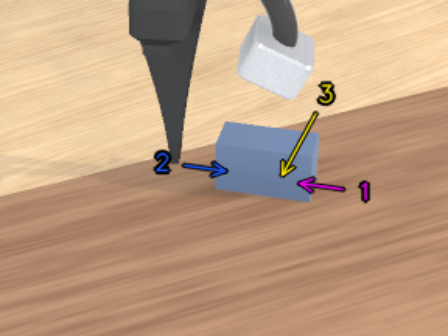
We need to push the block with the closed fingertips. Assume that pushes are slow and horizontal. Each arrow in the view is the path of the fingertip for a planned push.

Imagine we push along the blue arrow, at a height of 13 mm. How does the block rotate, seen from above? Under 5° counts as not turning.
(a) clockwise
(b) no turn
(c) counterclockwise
c

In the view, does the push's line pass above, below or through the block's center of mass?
Below it

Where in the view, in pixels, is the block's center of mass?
(266, 161)

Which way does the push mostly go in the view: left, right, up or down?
right

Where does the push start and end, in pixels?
From (184, 165) to (225, 171)
